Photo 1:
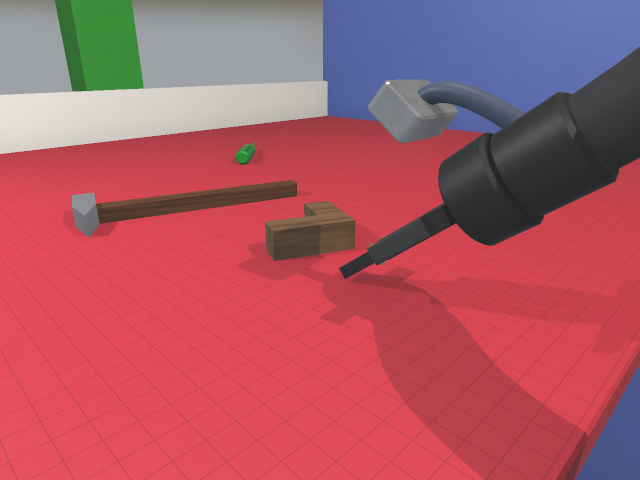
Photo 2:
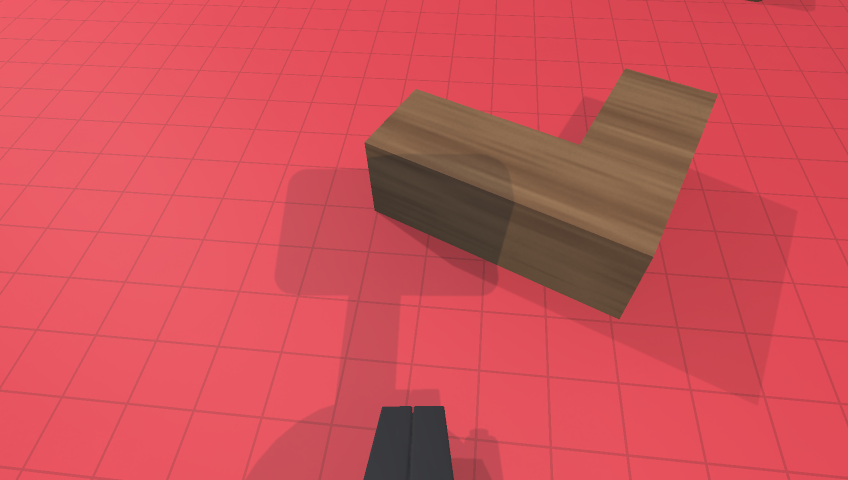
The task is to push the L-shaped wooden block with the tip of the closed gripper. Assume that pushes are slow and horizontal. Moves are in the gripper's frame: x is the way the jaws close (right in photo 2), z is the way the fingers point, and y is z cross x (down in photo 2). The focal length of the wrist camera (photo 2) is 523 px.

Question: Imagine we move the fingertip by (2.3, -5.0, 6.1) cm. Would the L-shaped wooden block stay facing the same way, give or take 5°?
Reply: No
